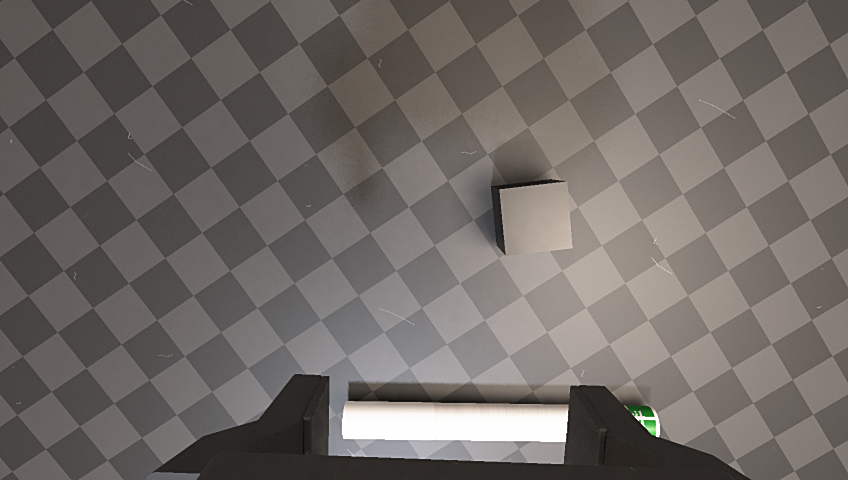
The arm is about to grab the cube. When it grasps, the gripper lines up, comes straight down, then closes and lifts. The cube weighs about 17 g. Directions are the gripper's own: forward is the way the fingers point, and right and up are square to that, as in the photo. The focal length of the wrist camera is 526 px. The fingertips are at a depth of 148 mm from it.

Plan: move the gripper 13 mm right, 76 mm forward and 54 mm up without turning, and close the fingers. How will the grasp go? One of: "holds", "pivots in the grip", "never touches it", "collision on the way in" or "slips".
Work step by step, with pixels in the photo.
Open fingertips: [396, 203] and [559, 210]
Their height above the table: 18 mm
Way in: a finger hits the cube at [567, 190].
Answer: collision on the way in

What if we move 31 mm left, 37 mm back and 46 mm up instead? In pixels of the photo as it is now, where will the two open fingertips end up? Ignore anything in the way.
[144, 283] and [480, 297]
